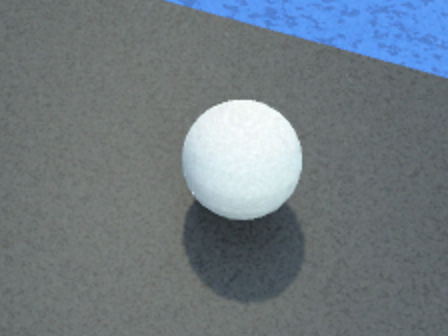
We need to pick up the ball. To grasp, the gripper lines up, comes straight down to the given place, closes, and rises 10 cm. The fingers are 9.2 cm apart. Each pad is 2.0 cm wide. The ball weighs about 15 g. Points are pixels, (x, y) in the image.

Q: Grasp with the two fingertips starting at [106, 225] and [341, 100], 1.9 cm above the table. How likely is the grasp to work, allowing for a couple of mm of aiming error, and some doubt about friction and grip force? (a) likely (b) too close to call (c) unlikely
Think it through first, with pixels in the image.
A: Way in: clear.
The fingers overlap it by 1.7 cm from their tips.
Width at the pads: 3.6 cm
Once gripped, the pads press on it about 10° from head-on.
Weight: about 15 g
Center of mass: [241, 159], 0.1 cm horizontally from the middle of where it's gripped
The pads can hold that.
Answer: a
